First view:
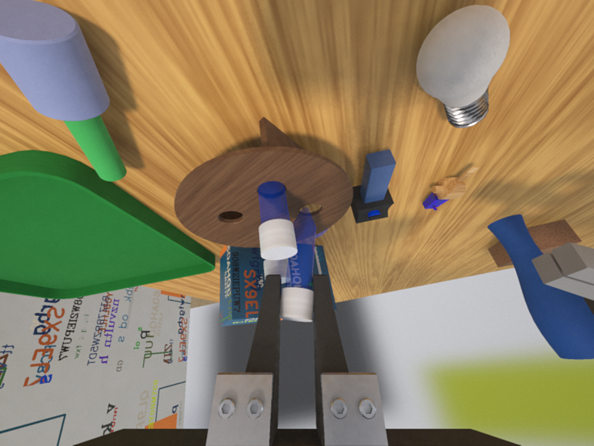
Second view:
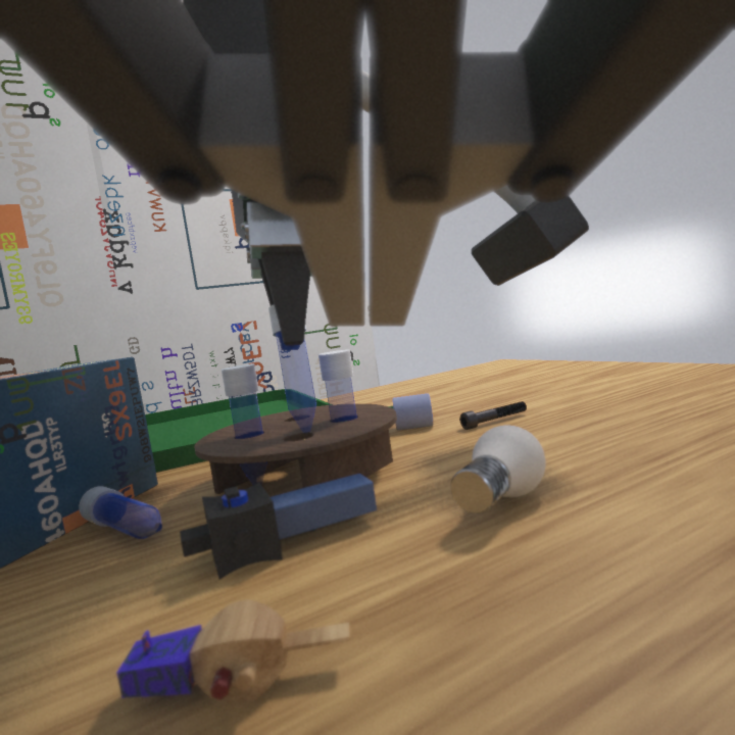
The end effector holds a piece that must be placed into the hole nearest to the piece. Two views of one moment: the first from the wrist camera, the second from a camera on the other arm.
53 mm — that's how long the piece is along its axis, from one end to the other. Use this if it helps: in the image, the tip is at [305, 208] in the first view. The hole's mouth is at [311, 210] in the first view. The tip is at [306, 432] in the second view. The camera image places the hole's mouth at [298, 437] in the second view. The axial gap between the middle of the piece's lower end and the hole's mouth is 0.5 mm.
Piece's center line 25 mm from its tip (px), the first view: [301, 254]
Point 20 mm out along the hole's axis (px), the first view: [318, 245]
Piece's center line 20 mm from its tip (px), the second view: [298, 383]
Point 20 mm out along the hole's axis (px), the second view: [290, 387]
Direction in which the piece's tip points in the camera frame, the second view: [0.19, 0.97, -0.14]
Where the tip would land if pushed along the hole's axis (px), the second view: [307, 433]
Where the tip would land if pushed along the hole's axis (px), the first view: [305, 207]
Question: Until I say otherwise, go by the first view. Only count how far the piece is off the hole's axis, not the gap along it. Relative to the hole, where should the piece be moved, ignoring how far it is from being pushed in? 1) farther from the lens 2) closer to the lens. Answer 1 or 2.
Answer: 1
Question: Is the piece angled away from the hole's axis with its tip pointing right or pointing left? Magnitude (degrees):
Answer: 14 degrees right
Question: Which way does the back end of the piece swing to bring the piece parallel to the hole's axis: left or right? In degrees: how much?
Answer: 14 degrees right
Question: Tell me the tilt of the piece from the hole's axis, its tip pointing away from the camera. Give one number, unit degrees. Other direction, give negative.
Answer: 2
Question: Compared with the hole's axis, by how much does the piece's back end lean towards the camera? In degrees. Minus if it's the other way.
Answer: 2
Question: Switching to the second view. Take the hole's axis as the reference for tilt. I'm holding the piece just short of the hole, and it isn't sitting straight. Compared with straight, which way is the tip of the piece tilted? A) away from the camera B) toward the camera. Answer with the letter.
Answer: B
